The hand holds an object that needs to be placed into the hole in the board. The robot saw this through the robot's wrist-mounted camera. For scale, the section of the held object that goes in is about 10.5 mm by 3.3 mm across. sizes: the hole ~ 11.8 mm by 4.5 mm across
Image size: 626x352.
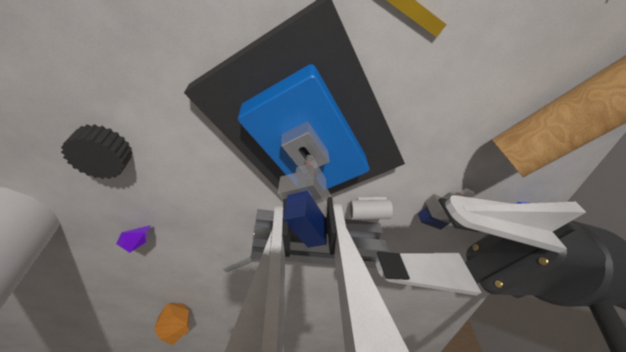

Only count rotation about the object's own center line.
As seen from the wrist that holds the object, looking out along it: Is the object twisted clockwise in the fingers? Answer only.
No
